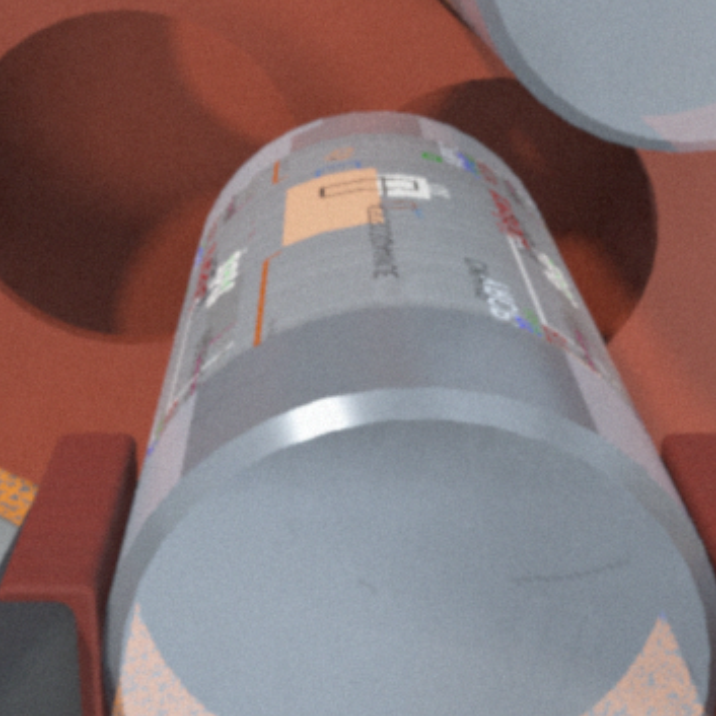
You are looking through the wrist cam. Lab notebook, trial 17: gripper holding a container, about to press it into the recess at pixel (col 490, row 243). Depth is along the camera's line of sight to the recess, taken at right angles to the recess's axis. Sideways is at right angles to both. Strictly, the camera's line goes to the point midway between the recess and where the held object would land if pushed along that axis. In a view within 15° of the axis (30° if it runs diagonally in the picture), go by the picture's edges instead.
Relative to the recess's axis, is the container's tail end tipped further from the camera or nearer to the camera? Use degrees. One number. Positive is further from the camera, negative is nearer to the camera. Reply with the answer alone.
-1
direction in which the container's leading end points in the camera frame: [0.00, -0.29, 0.96]
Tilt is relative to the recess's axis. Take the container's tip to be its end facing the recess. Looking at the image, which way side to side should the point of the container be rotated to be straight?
Left
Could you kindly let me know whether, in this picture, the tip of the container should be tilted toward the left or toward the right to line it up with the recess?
The tip should be tilted toward the left.
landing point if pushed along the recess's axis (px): (364, 246)
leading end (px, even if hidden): (372, 278)
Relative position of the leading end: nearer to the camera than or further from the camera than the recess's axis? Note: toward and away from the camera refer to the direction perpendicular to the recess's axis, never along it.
nearer
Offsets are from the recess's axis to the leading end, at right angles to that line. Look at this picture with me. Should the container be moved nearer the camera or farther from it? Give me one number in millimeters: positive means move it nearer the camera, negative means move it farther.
-8 mm
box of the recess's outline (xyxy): [321, 77, 657, 396]
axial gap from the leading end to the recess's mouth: 15 mm
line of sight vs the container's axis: 23 degrees
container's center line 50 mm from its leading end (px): (388, 427)
